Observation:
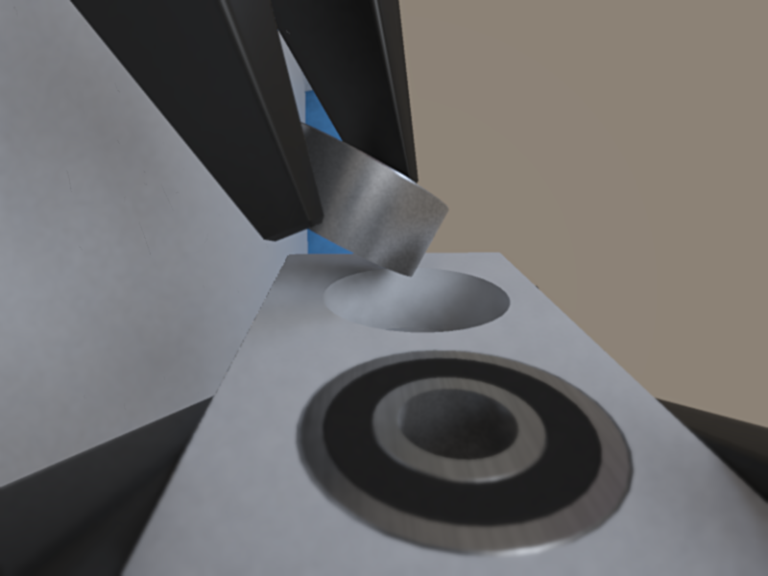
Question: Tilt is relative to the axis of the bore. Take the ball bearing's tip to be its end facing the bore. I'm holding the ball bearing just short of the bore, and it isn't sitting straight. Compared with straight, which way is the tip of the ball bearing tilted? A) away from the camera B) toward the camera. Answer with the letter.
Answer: B
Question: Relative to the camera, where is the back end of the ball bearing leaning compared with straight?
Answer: Away from the camera
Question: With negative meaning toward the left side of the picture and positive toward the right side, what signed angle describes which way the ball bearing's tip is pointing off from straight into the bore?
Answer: -28°
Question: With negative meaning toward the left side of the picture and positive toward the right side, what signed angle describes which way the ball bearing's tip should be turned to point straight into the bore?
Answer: +28°
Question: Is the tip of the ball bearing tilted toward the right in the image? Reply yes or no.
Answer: no
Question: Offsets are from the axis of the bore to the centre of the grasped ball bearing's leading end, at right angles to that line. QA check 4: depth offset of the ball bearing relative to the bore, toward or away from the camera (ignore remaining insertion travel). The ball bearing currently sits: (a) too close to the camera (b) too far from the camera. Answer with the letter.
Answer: b
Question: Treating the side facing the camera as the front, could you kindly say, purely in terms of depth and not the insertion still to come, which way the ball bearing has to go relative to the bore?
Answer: Toward the front
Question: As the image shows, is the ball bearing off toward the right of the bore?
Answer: No
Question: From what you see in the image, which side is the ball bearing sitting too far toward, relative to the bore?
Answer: The left
